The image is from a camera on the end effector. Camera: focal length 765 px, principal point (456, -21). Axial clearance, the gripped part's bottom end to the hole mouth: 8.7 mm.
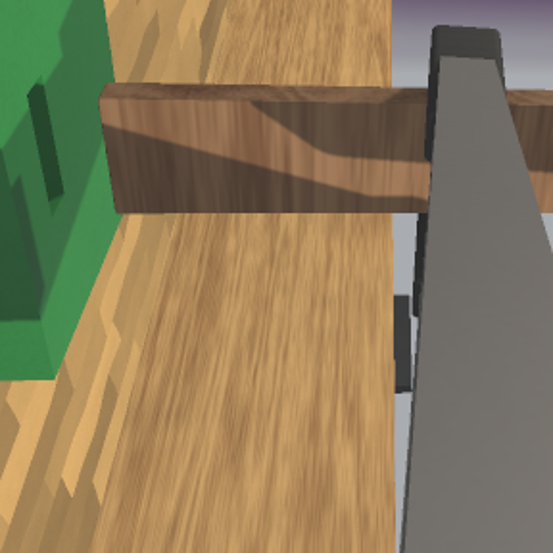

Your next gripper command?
It's lined up and straight, so push it straight in.
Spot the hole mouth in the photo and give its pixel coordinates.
(46, 147)
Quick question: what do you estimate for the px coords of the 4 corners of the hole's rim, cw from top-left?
(41, 73), (64, 193), (51, 217), (26, 95)
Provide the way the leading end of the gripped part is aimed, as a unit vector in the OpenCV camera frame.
[-0.99, -0.03, -0.11]
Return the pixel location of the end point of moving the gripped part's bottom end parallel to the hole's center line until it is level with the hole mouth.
(47, 149)
